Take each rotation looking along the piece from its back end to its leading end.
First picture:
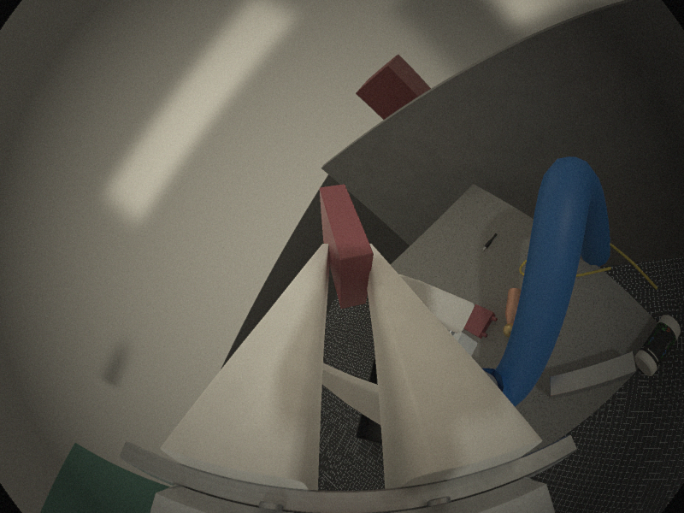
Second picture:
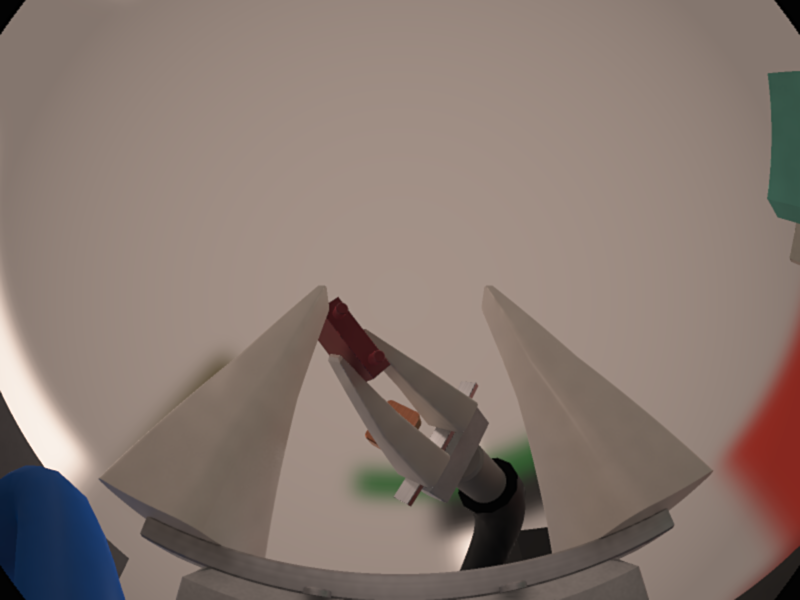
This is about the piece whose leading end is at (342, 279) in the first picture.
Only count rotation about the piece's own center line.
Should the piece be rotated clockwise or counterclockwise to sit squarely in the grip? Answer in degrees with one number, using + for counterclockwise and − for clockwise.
-13

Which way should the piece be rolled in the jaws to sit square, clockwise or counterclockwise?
Clockwise
